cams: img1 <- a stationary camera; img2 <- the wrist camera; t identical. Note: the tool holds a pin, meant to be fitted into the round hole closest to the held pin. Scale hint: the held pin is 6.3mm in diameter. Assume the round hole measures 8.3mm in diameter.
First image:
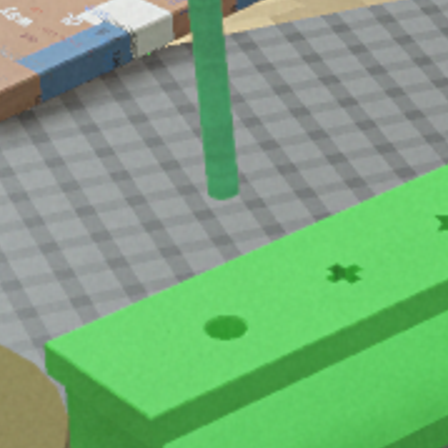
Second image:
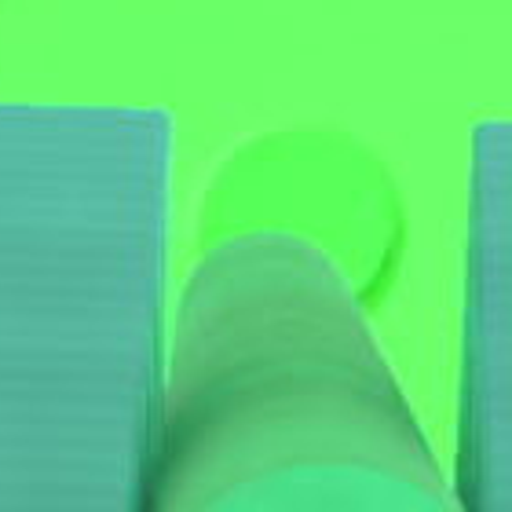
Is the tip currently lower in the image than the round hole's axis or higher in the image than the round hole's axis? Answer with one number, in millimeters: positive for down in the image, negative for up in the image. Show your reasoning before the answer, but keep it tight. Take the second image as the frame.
Tip at (265, 325), round hole at (295, 232)
Gap along the axis ≈ 31.3 mm
Pushed straight in, it lands at (277, 237)
Its miss has a component of 4.4 px down in the image
Scale that way ≈ 24.67 px/mm
Offset = 4.4 / 24.67 = 0.2 mm
Answer: 0.2

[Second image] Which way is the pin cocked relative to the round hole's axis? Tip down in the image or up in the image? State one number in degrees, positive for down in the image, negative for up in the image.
2

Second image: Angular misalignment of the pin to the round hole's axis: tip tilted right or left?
left

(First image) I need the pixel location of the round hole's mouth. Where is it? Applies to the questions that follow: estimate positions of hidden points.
(226, 327)

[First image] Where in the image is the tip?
(223, 191)

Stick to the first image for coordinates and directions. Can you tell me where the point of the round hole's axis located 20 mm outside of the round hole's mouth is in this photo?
(222, 241)

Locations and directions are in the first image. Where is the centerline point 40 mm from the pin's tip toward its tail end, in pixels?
(205, 10)

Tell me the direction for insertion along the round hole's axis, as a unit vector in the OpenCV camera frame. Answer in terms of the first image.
[0.04, 0.88, 0.46]

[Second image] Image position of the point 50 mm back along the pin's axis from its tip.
(297, 508)

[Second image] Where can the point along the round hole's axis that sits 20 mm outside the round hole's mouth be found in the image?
(290, 284)

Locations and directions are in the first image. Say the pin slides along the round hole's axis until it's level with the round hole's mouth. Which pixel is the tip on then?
(230, 327)
